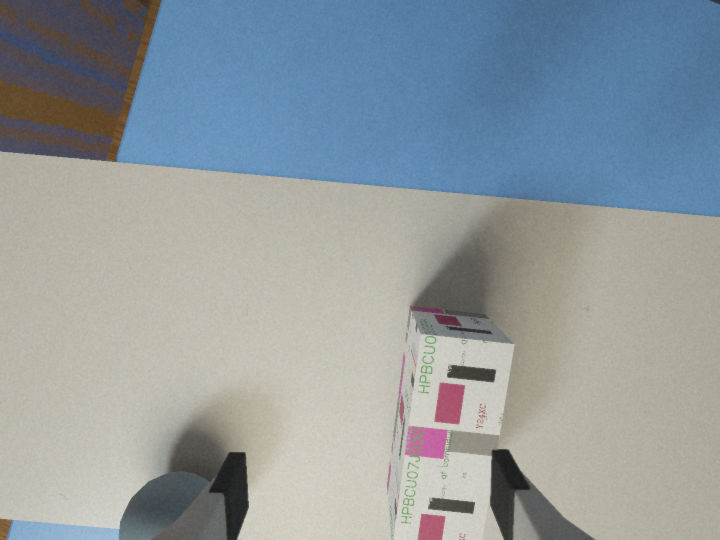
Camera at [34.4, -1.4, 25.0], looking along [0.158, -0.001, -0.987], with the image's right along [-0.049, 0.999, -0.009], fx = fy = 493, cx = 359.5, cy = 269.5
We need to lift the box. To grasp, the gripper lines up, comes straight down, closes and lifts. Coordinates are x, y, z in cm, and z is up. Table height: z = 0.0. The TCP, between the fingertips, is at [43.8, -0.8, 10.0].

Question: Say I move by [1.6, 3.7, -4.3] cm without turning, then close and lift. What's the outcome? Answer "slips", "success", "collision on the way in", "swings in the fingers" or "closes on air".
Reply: closes on air

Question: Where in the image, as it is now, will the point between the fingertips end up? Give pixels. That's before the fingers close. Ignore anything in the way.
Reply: [452, 459]

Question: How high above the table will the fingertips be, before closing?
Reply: 5.7 cm
